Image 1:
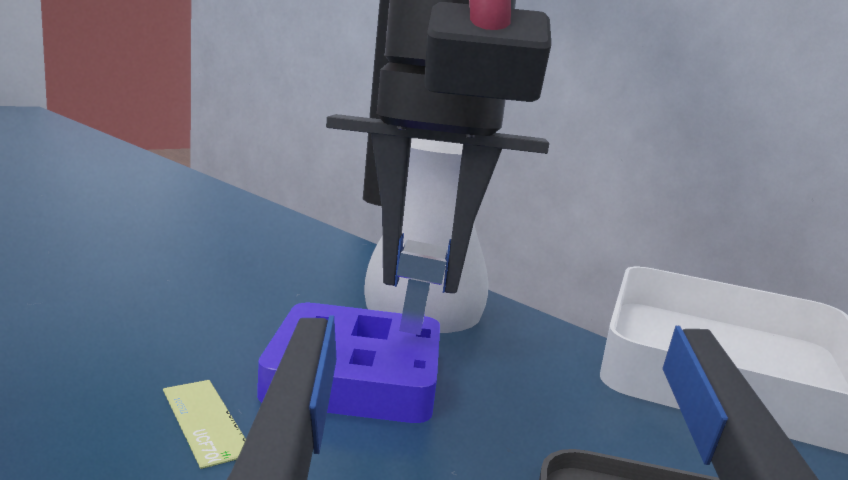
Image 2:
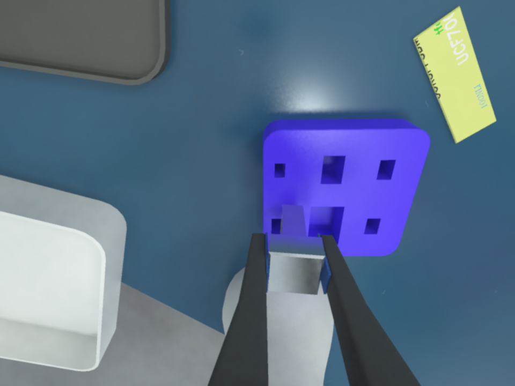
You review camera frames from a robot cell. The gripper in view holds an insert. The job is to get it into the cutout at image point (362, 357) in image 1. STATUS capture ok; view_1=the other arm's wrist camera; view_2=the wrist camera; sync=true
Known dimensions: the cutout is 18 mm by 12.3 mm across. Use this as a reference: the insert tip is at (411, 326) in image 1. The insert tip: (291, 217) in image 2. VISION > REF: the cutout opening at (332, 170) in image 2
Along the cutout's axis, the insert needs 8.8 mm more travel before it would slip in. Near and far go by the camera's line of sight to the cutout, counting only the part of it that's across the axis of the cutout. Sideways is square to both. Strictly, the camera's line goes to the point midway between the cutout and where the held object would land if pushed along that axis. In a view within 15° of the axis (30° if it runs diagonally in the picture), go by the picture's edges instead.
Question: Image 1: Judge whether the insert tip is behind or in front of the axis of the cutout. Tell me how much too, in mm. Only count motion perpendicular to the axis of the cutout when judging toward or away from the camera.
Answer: 25 mm behind
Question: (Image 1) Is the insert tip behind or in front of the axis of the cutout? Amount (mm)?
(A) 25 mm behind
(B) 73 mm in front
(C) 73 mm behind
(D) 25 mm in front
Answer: A
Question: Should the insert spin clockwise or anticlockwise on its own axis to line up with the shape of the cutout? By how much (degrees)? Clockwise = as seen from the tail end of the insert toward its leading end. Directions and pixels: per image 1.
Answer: 2° anticlockwise
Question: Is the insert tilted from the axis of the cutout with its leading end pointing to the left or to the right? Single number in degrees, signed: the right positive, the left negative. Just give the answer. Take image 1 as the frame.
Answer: -4
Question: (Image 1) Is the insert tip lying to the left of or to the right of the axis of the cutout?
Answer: right
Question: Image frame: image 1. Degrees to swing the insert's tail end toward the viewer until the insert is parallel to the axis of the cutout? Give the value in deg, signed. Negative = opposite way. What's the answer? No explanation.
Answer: 0
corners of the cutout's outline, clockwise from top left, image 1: (353, 348), (376, 351), (372, 366), (348, 363)
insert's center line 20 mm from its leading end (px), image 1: (417, 294)
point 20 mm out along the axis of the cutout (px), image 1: (365, 322)
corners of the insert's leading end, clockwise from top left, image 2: (282, 204), (303, 205), (299, 229), (280, 228)
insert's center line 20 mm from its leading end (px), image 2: (292, 238)
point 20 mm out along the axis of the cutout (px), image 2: (341, 186)
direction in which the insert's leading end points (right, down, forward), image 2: [0.08, -0.51, 0.86]
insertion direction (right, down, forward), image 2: [0.01, -0.50, 0.86]
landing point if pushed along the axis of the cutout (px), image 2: (290, 209)
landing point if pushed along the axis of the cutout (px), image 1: (409, 340)
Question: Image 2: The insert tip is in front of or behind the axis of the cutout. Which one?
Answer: behind
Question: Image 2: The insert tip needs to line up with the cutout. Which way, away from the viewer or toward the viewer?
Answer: toward
